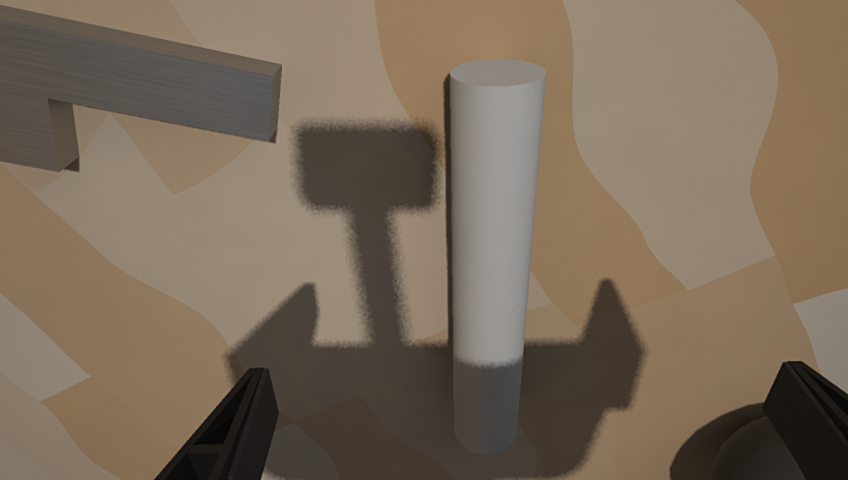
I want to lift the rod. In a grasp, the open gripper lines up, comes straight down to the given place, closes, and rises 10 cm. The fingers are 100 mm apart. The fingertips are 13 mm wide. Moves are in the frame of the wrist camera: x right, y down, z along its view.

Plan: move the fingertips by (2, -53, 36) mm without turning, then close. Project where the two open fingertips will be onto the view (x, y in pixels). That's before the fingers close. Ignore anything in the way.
(316, 154) and (691, 148)

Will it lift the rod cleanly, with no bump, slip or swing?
No.

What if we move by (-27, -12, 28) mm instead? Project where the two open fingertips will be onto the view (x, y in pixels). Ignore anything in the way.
(198, 313) and (593, 308)

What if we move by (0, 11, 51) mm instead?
(321, 381) and (661, 377)
